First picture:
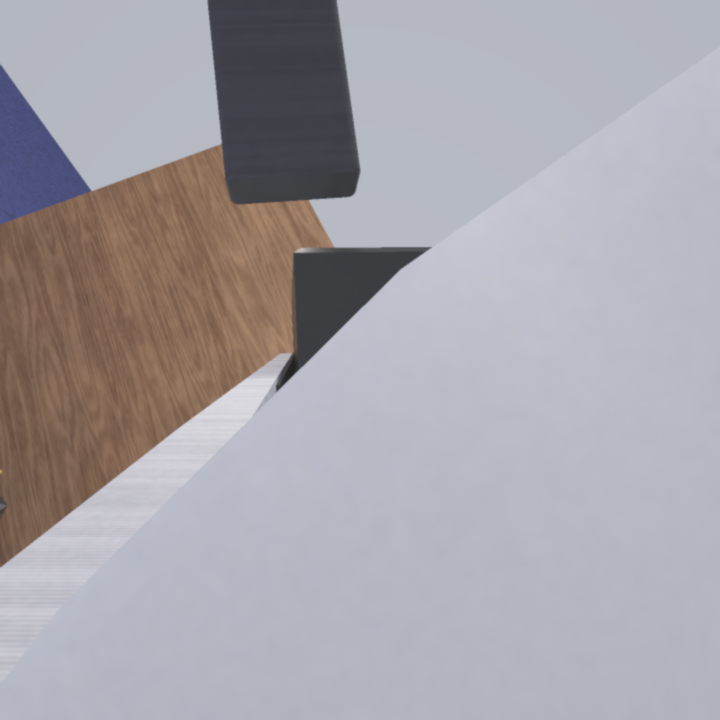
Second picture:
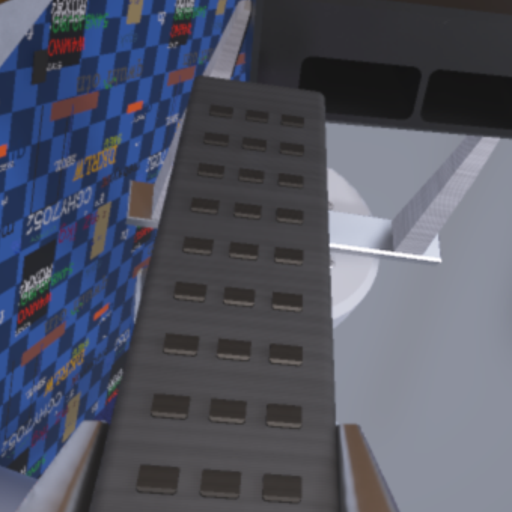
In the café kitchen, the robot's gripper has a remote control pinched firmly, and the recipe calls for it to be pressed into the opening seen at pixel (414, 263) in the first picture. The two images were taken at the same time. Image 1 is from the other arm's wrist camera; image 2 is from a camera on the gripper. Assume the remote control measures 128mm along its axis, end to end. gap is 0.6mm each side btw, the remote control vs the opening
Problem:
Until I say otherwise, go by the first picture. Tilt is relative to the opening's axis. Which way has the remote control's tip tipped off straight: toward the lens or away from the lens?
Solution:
Away from the lens, by 2°.

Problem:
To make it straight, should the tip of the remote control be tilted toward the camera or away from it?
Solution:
The tip should be tilted 2° toward the camera.

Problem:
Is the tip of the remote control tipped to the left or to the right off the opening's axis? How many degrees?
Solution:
4° right

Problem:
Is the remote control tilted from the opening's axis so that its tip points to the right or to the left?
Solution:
right

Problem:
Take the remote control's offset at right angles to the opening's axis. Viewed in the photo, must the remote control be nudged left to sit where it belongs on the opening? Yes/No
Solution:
No

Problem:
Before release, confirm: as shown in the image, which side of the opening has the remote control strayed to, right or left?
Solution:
Left

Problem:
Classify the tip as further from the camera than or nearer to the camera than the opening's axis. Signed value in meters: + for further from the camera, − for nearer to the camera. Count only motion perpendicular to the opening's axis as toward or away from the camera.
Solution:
-0.003

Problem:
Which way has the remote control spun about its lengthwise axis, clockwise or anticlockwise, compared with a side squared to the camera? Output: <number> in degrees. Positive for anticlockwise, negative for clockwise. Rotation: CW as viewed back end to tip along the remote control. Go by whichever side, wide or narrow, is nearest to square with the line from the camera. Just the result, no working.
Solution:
3

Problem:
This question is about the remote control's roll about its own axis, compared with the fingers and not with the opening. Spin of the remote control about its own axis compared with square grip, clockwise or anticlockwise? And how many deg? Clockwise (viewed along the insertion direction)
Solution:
6° clockwise
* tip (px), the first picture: (294, 188)
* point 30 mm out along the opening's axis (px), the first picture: (405, 149)
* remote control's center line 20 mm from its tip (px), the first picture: (285, 112)
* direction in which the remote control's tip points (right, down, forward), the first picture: [0.13, 0.98, -0.14]
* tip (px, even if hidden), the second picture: (257, 109)
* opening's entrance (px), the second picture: (358, 89)
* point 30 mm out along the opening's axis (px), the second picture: (374, 145)
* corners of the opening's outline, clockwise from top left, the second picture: (302, 55), (423, 67), (411, 120), (295, 110)
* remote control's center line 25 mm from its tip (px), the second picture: (252, 164)
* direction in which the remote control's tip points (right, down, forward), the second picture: [-0.03, -0.67, 0.74]
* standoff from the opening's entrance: 0.020 m
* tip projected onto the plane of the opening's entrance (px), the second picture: (255, 74)
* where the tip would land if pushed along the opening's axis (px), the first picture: (297, 266)

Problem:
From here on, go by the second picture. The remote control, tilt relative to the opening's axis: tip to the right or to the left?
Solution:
right
